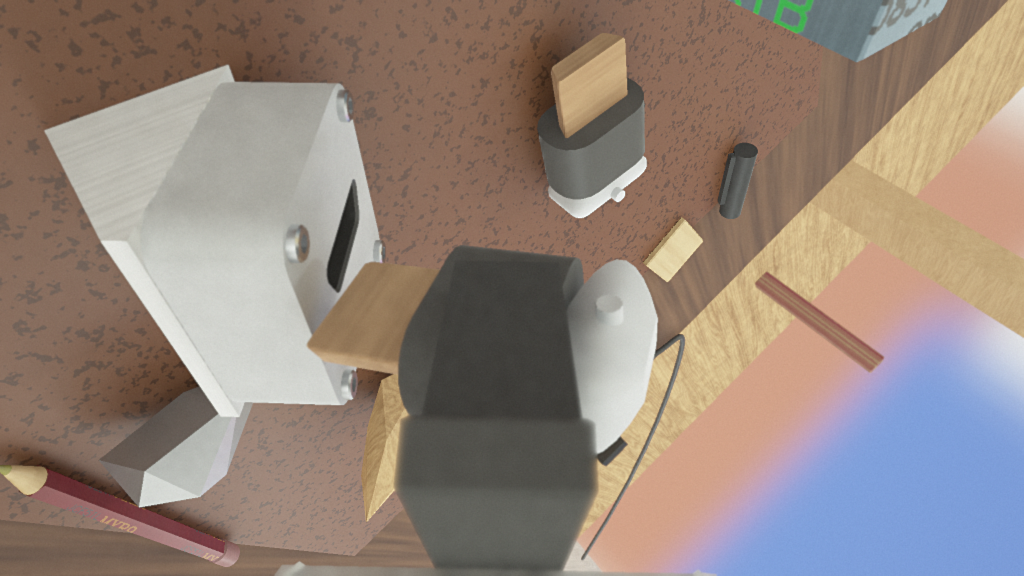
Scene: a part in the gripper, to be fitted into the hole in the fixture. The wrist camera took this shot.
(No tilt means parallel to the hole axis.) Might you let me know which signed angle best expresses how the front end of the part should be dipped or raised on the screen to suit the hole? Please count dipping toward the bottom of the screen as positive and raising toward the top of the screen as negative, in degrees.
+5.3°
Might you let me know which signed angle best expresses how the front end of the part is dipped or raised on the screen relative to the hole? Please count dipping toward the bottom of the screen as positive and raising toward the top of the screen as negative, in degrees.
-5.3°
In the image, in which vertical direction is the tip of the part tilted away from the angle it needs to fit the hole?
Up
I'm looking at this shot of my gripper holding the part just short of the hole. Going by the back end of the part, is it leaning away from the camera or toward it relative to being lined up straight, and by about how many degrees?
Toward the camera, 15.4°
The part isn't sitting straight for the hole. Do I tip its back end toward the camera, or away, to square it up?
Away
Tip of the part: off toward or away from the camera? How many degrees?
Away, 15.4°
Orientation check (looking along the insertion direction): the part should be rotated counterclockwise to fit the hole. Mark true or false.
True
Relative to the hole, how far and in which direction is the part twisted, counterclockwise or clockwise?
It's twisted 8.2° clockwise.
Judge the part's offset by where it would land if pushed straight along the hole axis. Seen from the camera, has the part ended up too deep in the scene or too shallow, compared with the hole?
Too shallow
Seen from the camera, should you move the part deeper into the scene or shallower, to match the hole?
Deeper
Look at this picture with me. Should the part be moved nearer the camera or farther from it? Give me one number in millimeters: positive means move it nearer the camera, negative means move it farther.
-13.8 mm
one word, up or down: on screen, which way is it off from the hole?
down
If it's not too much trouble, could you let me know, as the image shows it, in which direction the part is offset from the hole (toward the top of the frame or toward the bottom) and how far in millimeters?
Toward the bottom of the frame, 15.7 mm
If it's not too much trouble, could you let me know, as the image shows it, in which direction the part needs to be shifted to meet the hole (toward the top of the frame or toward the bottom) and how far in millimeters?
Toward the top of the frame, 15.7 mm
